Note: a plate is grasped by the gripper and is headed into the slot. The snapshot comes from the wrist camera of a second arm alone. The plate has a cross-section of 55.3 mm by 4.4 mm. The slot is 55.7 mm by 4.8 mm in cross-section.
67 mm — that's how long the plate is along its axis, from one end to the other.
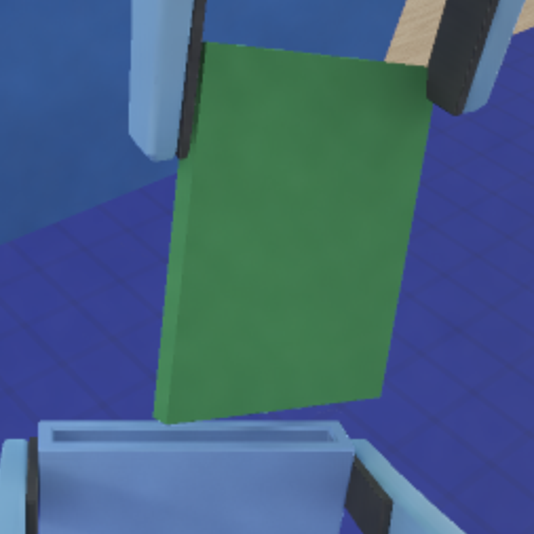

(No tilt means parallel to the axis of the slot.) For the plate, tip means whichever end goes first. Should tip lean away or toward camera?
away
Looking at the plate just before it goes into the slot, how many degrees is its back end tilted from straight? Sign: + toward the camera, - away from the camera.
-12°
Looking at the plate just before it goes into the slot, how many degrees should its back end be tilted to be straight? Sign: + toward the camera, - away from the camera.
+12°
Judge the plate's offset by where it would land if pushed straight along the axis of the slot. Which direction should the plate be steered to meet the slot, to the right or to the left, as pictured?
It should be steered to the left.
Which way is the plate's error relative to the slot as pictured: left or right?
Right
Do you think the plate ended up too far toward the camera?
No
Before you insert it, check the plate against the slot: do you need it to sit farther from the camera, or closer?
Closer
